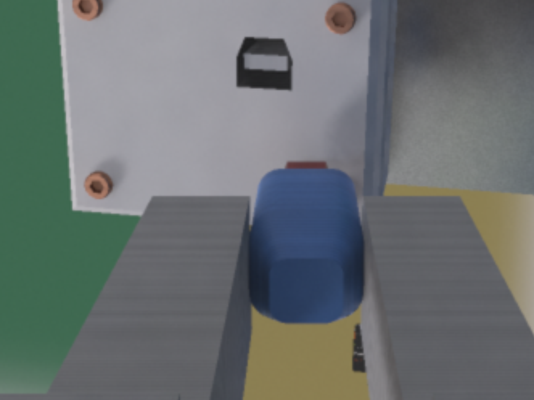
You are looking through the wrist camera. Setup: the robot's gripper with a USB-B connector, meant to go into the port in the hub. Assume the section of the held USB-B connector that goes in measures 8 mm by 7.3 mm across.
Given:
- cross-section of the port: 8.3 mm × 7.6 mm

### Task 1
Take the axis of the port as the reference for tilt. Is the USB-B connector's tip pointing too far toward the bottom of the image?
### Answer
Yes
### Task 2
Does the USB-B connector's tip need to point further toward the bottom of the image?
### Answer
No
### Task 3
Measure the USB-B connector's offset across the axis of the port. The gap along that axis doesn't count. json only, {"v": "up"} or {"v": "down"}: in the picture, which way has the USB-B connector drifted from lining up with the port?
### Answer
{"v": "down"}
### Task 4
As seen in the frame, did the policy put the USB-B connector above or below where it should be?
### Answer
Below
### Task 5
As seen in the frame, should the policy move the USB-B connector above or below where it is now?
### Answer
Above
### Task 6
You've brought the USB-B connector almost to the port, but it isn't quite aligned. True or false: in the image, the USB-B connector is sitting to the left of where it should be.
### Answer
False
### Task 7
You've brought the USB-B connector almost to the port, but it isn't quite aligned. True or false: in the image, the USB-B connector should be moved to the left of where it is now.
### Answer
True
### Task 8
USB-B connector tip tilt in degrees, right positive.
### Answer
-9
